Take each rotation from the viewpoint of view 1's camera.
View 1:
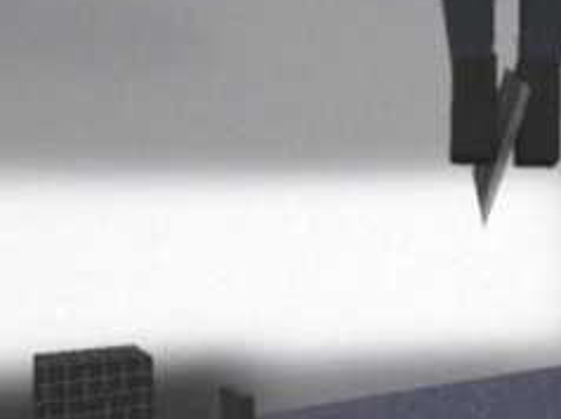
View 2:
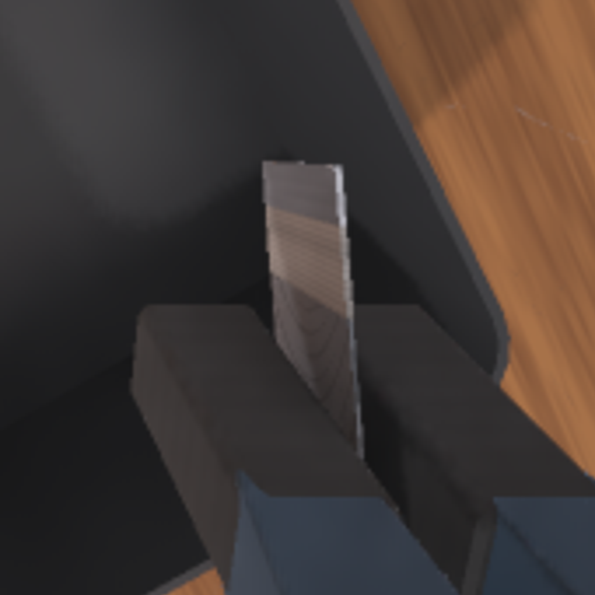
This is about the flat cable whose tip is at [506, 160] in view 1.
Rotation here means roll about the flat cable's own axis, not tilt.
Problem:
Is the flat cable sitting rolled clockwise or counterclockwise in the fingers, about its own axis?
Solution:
clockwise
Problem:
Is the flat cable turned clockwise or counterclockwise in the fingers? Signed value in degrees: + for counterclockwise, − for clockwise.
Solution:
-15
